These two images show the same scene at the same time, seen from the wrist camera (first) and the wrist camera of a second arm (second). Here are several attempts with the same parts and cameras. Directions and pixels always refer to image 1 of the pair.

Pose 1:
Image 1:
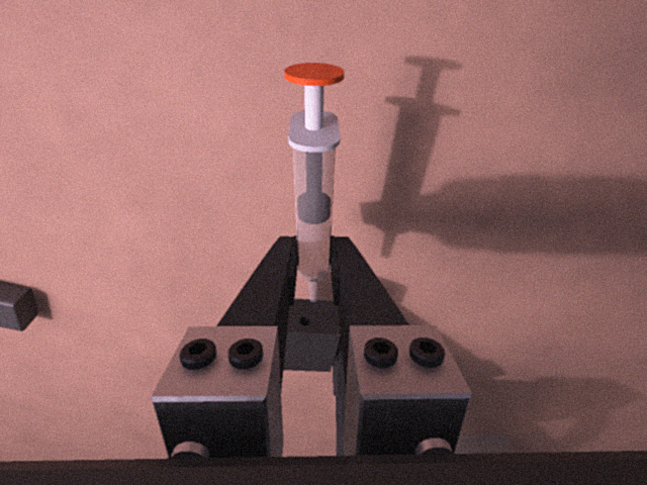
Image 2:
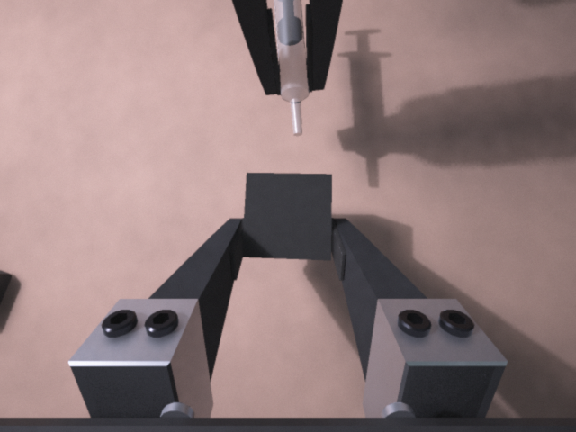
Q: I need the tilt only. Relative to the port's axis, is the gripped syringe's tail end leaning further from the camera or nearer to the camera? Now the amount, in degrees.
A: 3 degrees nearer
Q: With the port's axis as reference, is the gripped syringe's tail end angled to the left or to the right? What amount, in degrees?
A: 6 degrees left
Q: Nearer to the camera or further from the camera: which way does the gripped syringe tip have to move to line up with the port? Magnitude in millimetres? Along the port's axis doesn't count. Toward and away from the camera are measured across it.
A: 1.5 mm further
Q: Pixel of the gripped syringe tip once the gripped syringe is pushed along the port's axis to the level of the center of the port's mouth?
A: [309, 324]

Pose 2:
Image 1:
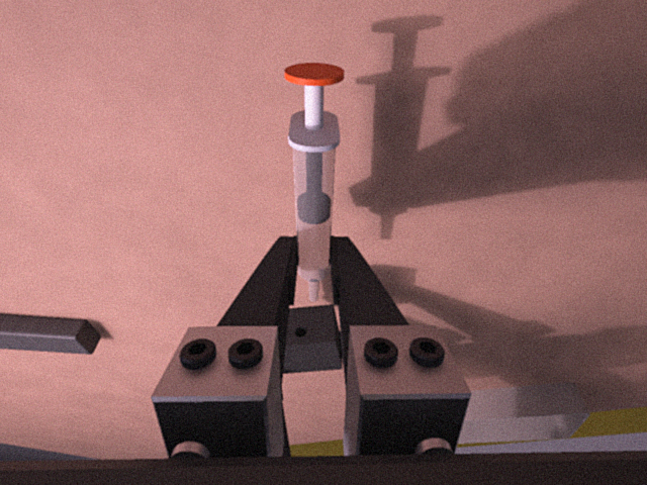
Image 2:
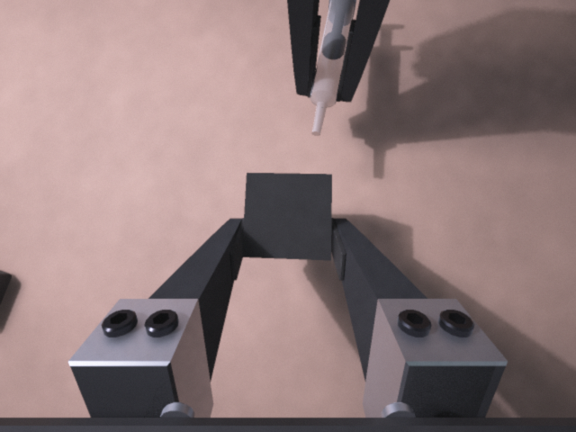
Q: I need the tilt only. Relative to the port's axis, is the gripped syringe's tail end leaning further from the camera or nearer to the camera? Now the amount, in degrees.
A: 3 degrees further
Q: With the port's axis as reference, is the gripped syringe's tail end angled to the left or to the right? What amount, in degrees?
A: 11 degrees right
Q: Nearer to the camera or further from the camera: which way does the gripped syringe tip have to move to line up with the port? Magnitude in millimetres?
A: 0.9 mm nearer
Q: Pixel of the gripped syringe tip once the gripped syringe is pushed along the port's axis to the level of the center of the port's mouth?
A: [321, 322]

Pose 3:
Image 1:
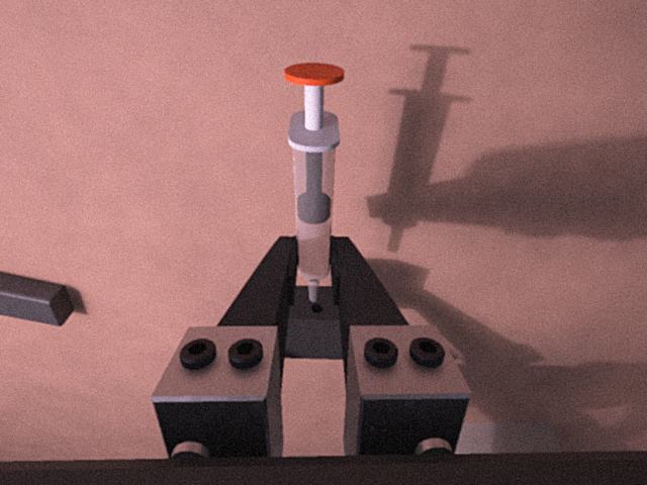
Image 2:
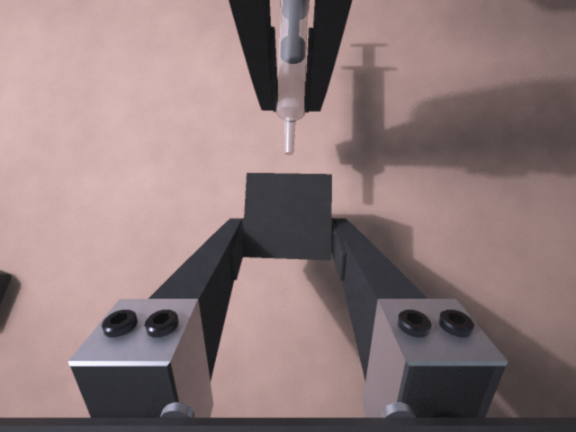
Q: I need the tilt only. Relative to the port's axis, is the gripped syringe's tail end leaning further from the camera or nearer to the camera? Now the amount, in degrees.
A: 0 degrees
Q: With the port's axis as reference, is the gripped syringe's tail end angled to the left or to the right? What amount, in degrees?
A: 0 degrees
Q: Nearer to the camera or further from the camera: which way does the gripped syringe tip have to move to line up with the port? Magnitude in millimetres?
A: 2.3 mm further
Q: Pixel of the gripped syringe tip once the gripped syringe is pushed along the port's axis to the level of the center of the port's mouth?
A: [313, 311]

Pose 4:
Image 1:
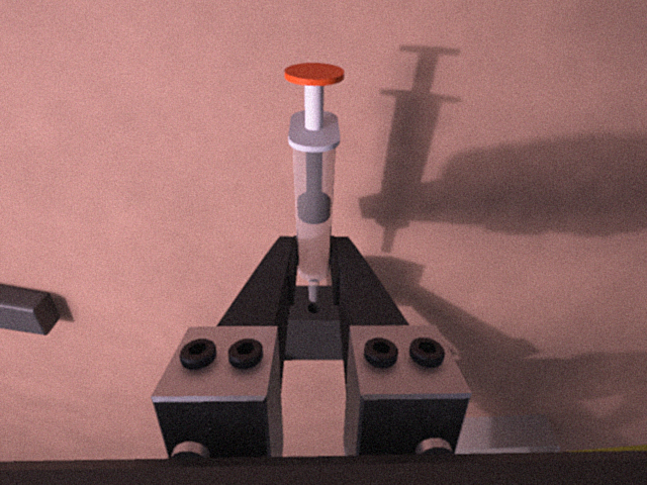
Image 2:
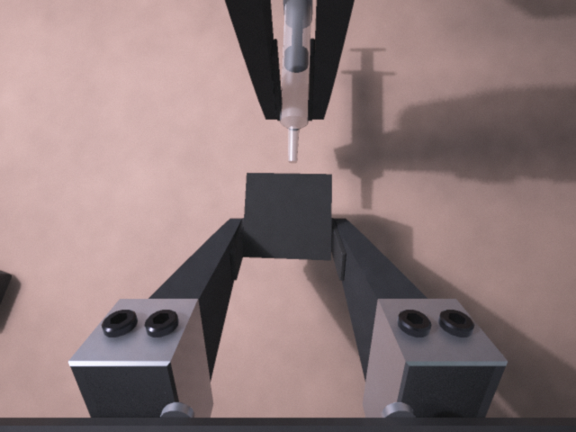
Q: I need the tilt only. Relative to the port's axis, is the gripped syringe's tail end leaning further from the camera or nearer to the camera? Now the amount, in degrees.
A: 0 degrees
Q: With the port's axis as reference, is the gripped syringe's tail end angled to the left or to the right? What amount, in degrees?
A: 0 degrees
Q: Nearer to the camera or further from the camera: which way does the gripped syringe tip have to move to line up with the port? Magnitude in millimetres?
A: 0.0 mm
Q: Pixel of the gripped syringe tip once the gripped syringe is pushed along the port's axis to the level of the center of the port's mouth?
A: [313, 308]
